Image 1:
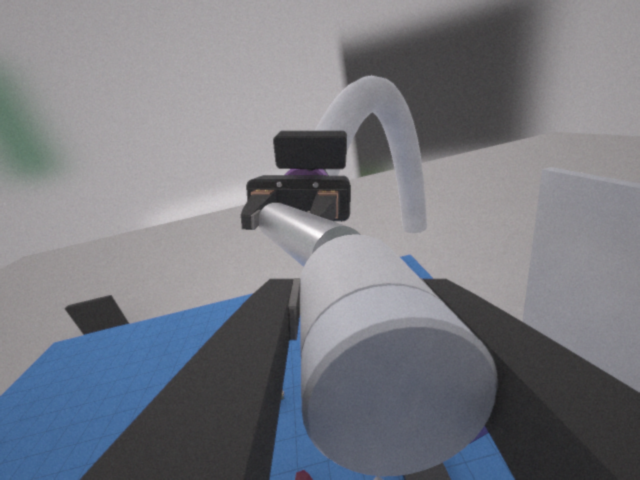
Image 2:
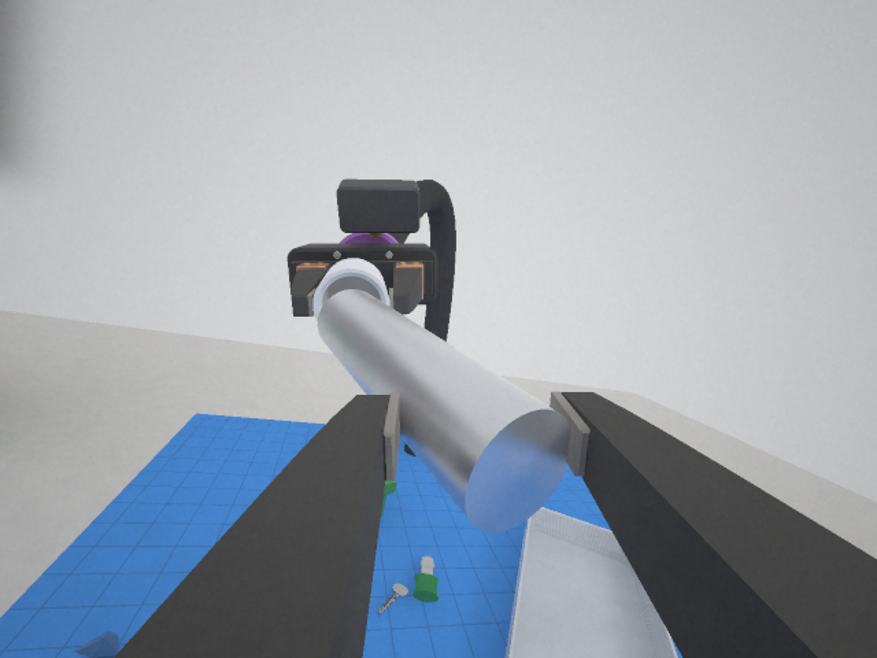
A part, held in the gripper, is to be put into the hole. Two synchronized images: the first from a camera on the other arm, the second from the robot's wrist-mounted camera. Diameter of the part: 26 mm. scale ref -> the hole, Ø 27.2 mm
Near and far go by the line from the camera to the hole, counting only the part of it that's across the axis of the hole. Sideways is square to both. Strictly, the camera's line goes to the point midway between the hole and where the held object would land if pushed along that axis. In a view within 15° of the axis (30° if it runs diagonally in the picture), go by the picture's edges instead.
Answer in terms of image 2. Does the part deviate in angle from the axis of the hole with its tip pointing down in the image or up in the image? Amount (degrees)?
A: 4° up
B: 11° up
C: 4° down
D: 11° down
A
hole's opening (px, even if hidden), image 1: [352, 284]
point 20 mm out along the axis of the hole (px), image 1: [343, 262]
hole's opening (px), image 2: [352, 306]
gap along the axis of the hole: 26.5 mm
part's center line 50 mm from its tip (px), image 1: [298, 233]
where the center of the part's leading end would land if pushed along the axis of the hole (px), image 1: [351, 285]
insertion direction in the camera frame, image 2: [-0.18, -0.28, 0.94]
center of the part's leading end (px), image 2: [351, 321]
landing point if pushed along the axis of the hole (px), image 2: [353, 306]
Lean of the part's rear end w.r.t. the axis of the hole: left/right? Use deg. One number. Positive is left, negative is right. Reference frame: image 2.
-20
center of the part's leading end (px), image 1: [339, 256]
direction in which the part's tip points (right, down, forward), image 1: [0.41, 0.21, -0.89]
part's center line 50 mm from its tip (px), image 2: [408, 371]
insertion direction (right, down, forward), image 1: [0.07, 0.30, -0.95]
